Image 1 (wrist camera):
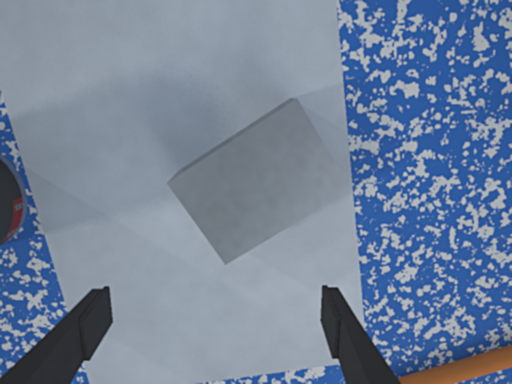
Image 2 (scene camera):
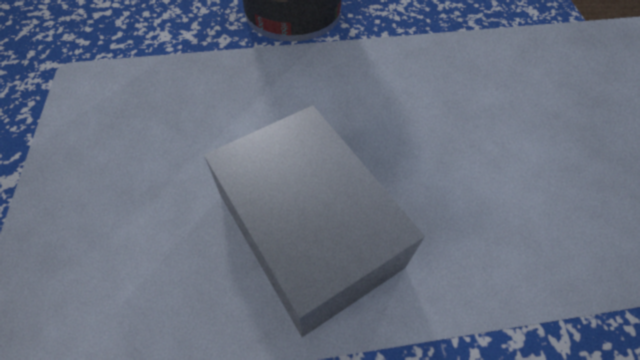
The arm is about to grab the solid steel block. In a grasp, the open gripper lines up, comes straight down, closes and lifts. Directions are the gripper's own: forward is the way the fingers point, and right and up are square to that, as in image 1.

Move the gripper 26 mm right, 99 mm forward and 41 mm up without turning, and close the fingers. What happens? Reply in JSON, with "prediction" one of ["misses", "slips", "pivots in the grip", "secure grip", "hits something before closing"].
{"prediction": "misses"}

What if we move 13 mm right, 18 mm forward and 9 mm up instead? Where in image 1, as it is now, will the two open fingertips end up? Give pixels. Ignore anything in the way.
(169, 248) and (352, 247)

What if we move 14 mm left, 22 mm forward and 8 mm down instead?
(96, 291) and (269, 290)

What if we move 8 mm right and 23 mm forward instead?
(157, 269) and (331, 268)

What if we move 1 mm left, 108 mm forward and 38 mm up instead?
(174, 133) and (285, 133)

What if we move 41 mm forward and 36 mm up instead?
(142, 157) and (304, 157)
